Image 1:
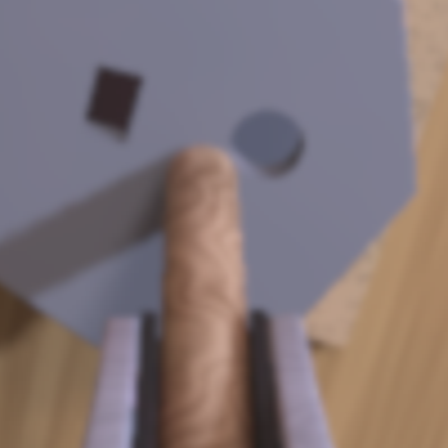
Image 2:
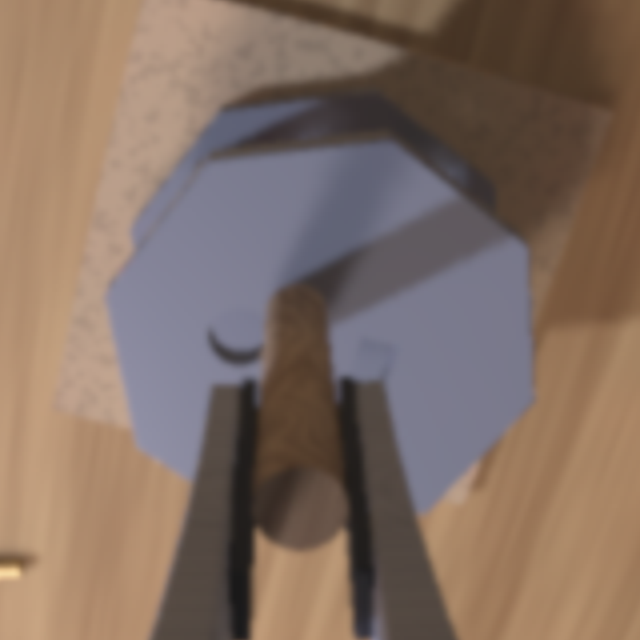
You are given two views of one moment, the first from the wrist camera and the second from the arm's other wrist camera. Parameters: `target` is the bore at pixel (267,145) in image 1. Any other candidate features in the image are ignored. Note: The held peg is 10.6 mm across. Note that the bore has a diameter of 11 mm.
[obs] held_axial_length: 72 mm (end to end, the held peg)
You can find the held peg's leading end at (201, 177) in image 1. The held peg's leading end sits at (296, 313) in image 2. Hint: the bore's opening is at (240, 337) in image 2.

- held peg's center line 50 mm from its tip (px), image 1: (204, 376)
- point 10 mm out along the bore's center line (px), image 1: (271, 168)
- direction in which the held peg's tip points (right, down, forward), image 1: [-0.02, -0.49, 0.87]
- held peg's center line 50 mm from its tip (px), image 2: (298, 429)
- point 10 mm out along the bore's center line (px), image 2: (237, 362)
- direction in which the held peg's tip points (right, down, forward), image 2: [-0.02, -0.29, 0.96]
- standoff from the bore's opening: 1 mm
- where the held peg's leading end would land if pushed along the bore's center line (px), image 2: (296, 311)
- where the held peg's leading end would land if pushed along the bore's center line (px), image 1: (201, 175)
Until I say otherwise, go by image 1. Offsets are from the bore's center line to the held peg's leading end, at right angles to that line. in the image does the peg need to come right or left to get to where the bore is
right
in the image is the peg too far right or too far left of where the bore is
too far left
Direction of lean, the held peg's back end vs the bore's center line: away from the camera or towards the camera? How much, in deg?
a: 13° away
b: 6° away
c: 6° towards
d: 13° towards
b
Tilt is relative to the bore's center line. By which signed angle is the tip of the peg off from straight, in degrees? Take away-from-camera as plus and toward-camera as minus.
-6°
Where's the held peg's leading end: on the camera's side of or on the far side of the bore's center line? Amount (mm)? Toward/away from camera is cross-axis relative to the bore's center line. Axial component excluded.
far side, 4 mm
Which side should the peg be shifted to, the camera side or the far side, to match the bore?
The camera side, 4 mm.
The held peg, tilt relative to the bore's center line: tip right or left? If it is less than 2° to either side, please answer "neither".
neither
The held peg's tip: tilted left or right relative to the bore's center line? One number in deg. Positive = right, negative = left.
0
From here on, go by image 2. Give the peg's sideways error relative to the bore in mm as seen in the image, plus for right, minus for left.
+10 mm
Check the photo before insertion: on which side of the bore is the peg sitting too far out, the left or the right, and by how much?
The right, 10 mm
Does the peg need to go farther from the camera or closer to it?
Farther from the camera, by 5 mm.
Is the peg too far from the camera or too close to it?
Too close to the camera, by 5 mm.
